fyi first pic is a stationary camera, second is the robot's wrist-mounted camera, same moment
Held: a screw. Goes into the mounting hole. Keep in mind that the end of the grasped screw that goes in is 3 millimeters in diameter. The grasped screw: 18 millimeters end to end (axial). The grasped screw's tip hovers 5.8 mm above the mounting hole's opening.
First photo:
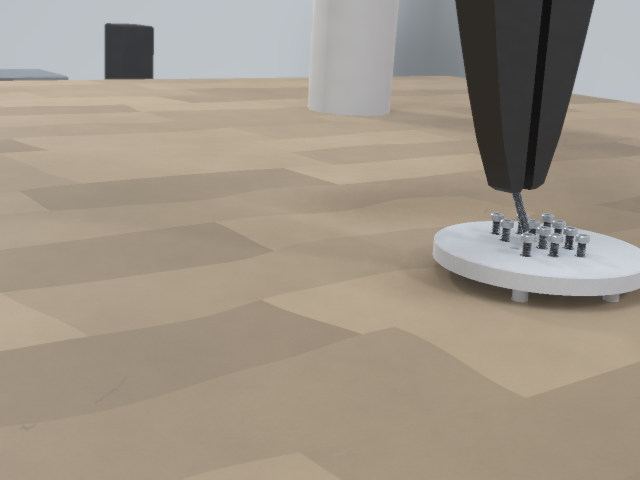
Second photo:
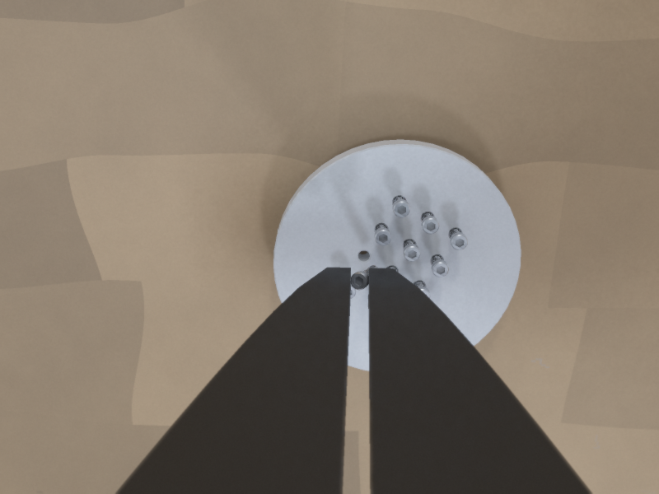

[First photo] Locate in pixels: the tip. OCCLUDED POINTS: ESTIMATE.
[526, 231]

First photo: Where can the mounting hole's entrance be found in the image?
[515, 247]

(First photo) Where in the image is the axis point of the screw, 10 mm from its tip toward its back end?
[518, 203]

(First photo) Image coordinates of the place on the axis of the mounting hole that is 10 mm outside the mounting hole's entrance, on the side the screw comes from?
[518, 218]

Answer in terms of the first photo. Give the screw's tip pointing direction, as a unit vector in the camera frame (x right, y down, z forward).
[0.30, 0.92, 0.25]

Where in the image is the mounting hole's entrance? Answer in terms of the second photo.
[364, 256]

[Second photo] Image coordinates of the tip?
[373, 270]

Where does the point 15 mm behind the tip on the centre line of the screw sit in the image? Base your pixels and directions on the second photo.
[361, 279]

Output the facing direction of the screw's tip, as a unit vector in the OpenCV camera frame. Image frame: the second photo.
[0.27, -0.13, 0.95]

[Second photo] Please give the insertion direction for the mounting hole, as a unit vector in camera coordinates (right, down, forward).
[-0.01, -0.36, 0.93]

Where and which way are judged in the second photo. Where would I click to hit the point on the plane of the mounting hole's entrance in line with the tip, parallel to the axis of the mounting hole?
[372, 262]

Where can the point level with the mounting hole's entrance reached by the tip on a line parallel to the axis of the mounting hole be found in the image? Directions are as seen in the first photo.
[524, 248]

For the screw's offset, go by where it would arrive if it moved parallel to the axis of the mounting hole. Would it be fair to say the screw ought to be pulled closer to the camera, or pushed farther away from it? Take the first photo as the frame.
pulled

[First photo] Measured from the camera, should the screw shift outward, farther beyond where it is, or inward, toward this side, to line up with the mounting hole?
Inward

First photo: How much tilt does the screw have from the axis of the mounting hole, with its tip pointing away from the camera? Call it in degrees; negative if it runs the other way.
+5.8

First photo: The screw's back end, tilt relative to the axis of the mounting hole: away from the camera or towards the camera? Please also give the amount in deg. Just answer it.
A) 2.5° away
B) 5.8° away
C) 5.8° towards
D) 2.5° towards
C

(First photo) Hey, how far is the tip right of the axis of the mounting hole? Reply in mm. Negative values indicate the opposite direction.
+3.0

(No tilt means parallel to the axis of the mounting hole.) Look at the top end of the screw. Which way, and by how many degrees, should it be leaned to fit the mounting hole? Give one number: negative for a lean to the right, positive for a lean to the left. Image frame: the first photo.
-20.2°

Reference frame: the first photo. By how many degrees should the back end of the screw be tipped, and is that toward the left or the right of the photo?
20.2°, toward the right.

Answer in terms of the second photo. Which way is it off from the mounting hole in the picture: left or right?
Right

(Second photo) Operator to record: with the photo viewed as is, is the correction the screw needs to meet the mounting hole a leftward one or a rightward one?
Leftward
